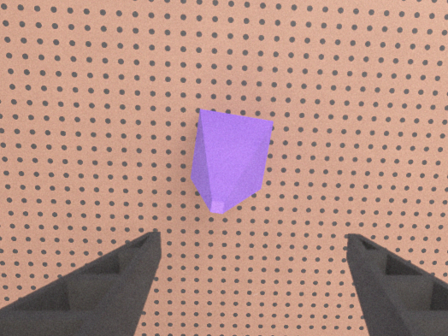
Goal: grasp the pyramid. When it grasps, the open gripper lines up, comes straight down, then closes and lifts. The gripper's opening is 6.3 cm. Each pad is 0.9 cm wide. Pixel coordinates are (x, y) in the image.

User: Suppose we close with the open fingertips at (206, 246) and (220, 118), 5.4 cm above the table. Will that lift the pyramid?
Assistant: Yes
